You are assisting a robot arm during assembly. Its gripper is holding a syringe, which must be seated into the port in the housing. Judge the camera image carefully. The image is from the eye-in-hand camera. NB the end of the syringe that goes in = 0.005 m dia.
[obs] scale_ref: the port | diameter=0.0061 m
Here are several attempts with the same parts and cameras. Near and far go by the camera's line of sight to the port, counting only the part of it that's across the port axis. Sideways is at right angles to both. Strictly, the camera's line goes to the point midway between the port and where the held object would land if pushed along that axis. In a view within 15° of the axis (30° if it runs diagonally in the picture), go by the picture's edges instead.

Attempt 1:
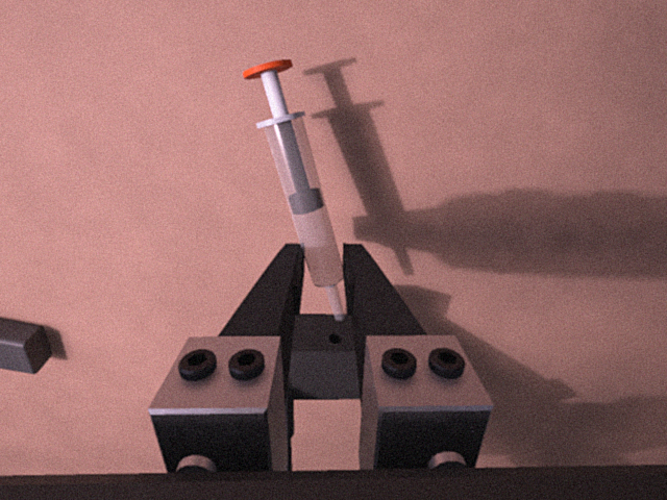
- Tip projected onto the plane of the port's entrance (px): [339, 333]

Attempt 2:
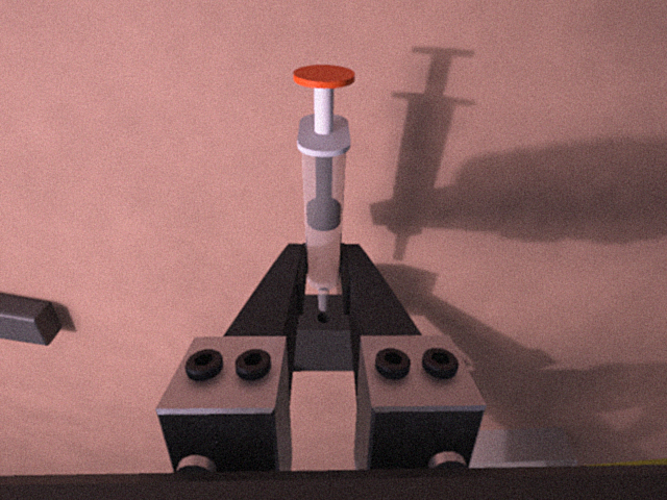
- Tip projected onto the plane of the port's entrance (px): [323, 317]

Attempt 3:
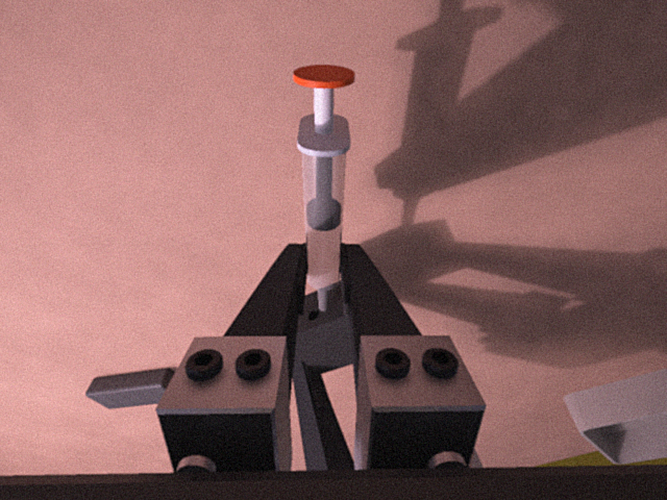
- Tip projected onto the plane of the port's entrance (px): [325, 309]

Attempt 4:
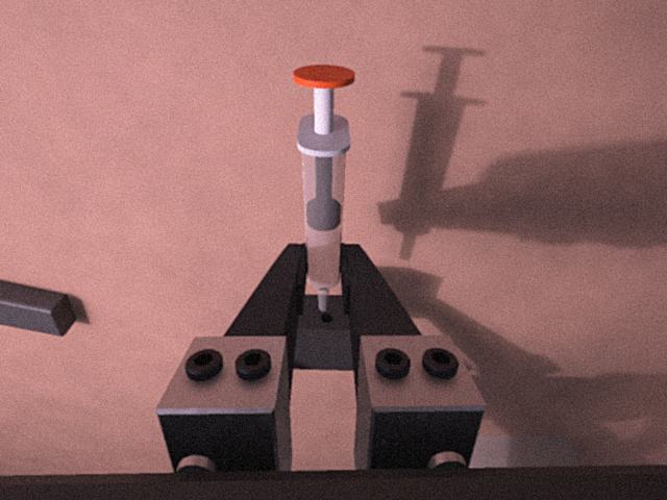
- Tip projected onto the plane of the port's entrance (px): [323, 321]

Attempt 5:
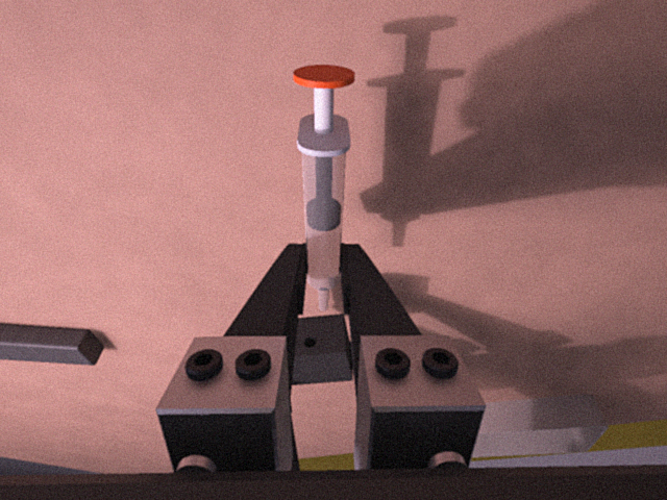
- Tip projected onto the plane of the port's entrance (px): [330, 332]

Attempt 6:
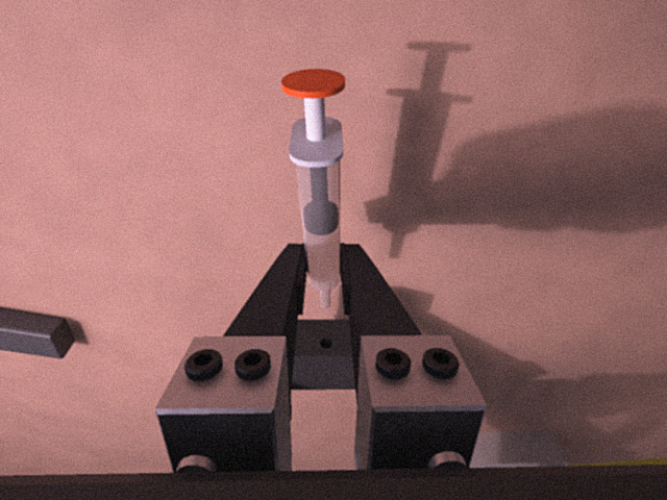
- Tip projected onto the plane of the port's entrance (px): [325, 335]

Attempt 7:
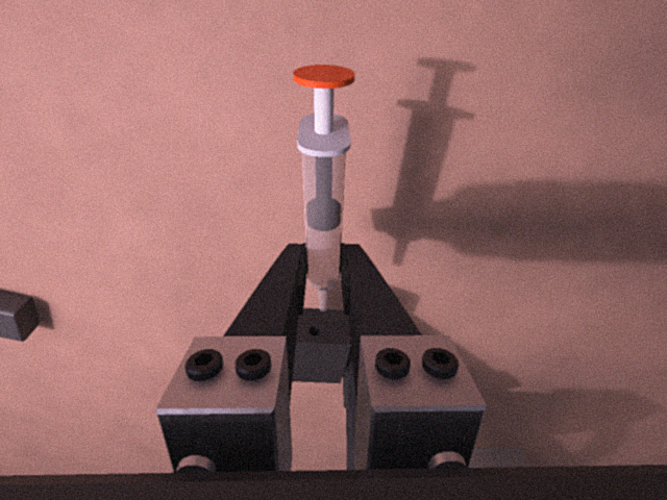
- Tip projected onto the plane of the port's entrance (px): [319, 334]

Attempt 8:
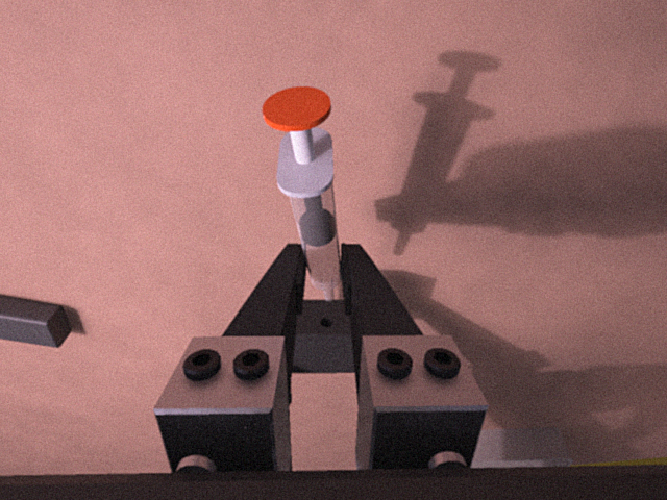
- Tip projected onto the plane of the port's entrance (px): [329, 317]
